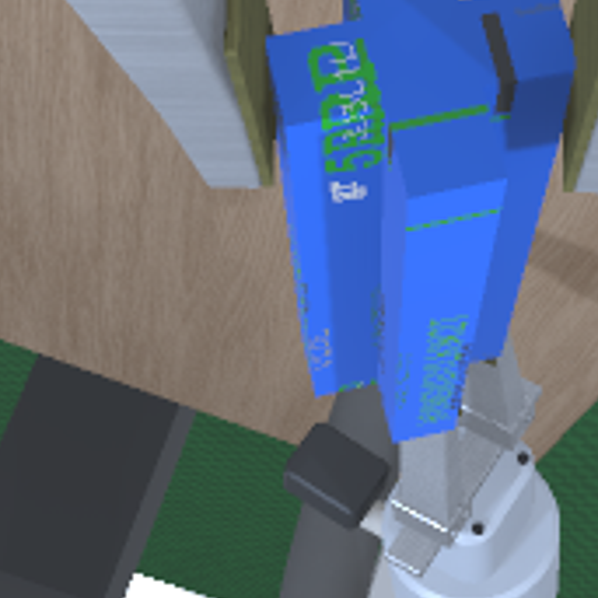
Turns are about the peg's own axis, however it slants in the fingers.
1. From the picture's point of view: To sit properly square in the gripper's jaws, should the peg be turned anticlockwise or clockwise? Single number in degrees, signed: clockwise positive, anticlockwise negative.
14
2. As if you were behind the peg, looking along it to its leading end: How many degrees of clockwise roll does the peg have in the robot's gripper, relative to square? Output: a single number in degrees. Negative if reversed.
-14
